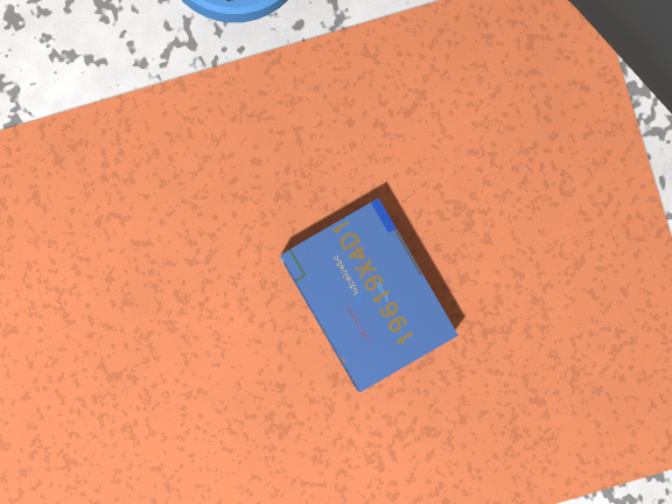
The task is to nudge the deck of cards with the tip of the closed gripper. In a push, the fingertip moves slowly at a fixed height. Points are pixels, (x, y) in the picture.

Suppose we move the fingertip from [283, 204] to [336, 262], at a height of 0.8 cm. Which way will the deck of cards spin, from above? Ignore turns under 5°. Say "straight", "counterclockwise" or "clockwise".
straight
